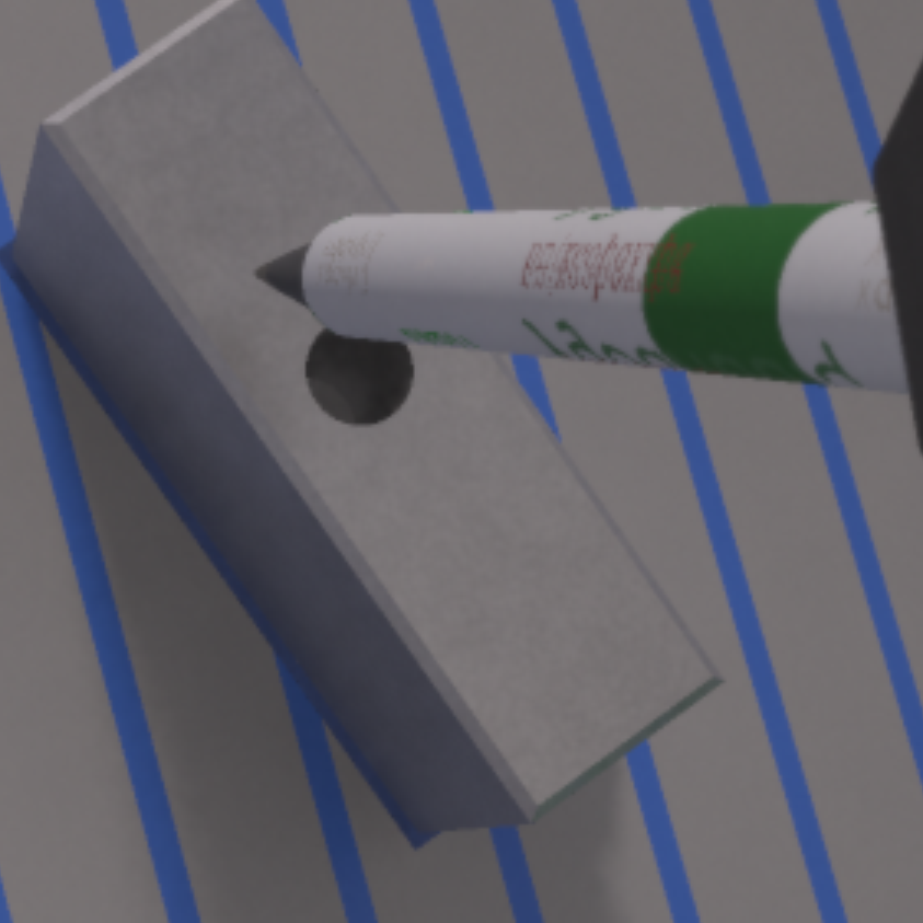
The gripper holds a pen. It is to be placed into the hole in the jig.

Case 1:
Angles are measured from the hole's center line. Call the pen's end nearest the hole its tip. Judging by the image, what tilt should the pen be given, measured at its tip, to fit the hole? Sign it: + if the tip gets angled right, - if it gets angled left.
11°
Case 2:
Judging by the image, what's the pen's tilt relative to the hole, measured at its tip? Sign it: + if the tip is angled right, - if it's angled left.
-11°
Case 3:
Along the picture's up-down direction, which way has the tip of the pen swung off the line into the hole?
Upward
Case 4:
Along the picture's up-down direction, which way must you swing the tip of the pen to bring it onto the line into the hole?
Downward
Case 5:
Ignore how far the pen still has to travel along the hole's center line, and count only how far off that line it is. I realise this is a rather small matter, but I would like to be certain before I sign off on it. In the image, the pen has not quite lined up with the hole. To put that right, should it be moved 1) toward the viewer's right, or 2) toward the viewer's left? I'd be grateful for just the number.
1
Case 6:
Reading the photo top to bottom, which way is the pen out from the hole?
Toward the top
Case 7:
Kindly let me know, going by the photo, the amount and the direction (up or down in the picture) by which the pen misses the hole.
Up, 6 mm
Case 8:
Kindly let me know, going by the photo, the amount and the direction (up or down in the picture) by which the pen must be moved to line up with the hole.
Down, 6 mm
